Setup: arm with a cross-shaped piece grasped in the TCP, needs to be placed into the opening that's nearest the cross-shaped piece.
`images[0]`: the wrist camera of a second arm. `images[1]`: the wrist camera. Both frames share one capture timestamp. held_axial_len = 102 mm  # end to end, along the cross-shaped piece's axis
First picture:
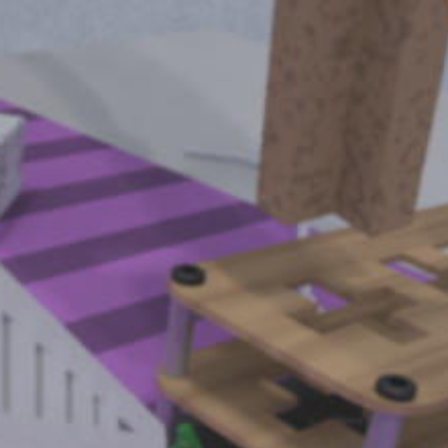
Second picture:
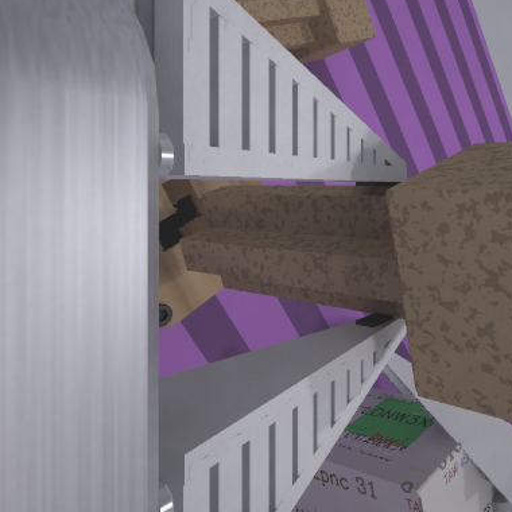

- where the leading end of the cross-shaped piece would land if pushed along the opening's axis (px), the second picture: [188, 240]
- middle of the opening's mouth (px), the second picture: [194, 218]
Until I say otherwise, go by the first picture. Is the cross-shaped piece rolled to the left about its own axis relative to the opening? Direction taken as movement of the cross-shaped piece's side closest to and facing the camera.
yes
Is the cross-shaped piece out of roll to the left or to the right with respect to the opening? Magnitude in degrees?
left, 10°
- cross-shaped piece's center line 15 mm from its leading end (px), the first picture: [350, 113]
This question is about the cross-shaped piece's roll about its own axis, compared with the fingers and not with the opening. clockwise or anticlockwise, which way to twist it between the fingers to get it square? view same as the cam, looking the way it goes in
clockwise
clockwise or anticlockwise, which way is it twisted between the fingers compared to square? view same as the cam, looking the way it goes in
anticlockwise
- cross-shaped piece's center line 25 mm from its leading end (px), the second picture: [286, 241]
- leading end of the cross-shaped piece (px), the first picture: [337, 199]
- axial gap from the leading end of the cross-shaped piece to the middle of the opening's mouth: 19.3 mm
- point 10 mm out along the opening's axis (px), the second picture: [211, 215]
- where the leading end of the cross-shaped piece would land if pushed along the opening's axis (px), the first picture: [314, 303]
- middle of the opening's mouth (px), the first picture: [354, 308]
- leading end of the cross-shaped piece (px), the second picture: [223, 236]
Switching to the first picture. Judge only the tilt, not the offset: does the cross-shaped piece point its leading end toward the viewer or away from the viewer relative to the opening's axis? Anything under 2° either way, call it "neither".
away
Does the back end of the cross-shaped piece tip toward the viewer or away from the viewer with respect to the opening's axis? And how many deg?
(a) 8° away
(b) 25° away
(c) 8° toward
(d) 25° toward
c
